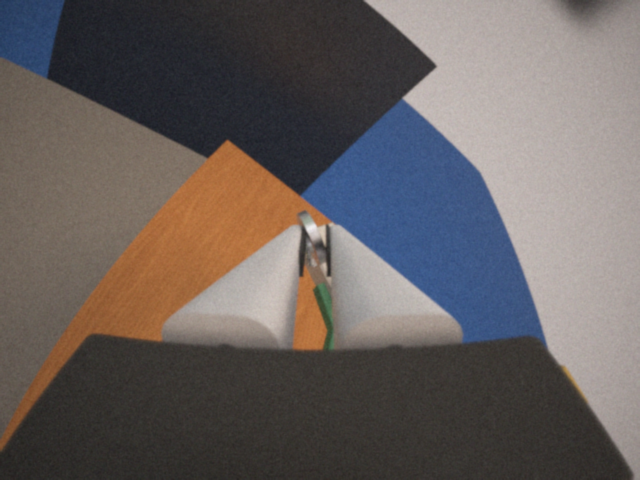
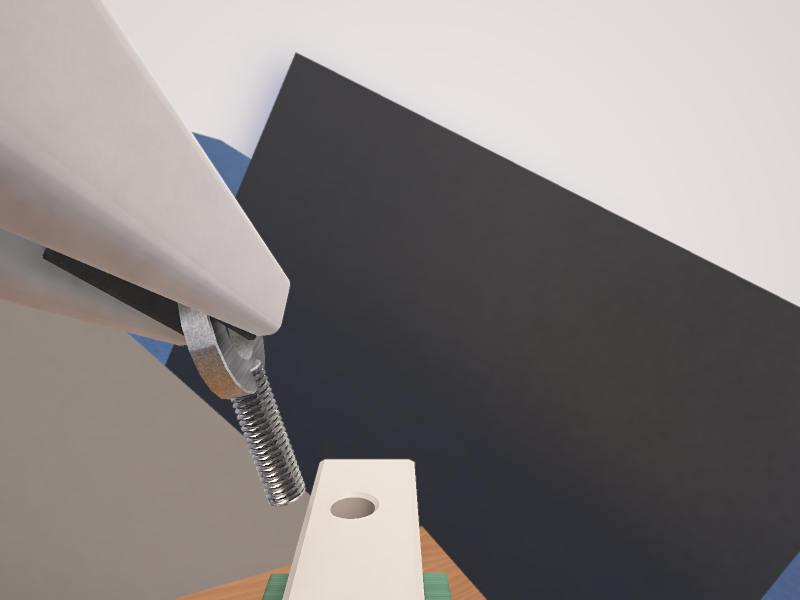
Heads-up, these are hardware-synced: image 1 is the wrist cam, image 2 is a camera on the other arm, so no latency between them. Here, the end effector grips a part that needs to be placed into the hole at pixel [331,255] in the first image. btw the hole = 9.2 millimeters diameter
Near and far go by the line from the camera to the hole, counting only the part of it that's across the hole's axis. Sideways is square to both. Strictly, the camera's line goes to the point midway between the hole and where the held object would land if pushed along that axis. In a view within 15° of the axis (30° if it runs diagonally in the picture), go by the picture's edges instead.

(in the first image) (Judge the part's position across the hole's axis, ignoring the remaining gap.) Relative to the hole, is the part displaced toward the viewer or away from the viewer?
Toward the viewer
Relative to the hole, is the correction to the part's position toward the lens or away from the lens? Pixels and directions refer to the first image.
Away from the lens
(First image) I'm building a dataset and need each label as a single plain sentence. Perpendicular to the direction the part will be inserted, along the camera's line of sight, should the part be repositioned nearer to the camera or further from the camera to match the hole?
It should be repositioned further from the camera.
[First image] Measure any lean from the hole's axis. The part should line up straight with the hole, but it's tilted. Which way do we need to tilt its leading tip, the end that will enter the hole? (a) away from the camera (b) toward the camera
b
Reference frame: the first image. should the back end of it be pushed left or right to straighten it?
right
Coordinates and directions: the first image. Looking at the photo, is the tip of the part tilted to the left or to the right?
To the right.
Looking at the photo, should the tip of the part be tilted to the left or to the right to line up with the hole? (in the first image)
To the left.
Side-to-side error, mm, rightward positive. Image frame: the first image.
-8.5 mm
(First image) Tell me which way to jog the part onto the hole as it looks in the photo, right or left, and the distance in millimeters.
Right, 8.5 millimeters
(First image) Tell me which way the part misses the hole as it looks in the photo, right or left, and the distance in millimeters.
Left, 8.5 millimeters
